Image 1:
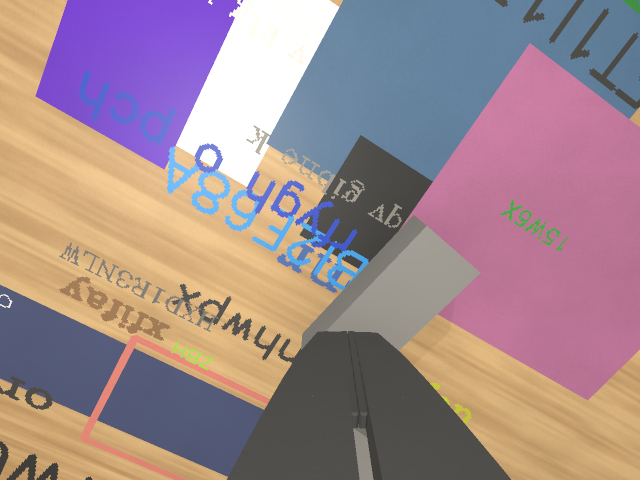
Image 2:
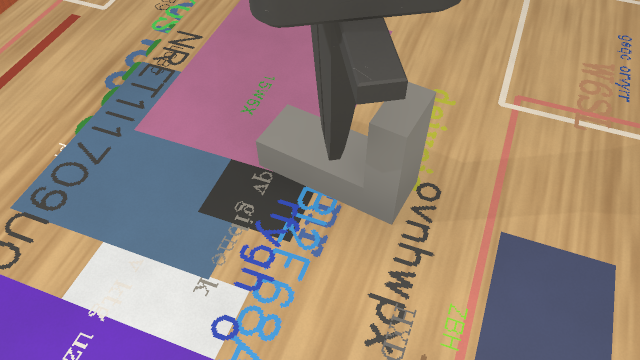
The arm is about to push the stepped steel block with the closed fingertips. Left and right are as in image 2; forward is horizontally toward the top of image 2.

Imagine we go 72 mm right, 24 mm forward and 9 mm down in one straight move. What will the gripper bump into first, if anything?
The stepped steel block
